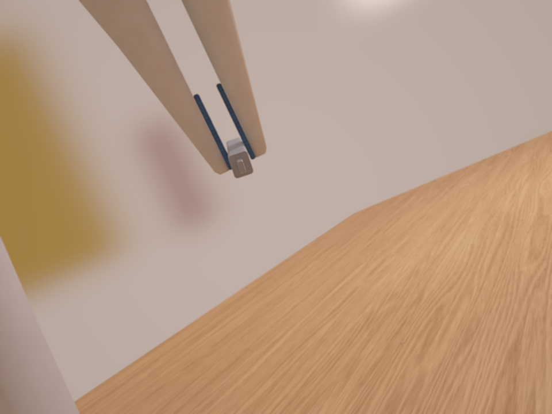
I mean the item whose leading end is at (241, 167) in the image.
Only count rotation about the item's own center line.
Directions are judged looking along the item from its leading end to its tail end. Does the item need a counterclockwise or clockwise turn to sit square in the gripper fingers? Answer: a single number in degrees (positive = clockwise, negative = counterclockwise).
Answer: -6.9

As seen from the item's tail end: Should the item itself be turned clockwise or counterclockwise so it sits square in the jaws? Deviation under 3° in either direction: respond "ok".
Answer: clockwise

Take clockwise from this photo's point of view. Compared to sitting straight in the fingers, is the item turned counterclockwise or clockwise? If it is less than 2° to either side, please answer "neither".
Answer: clockwise
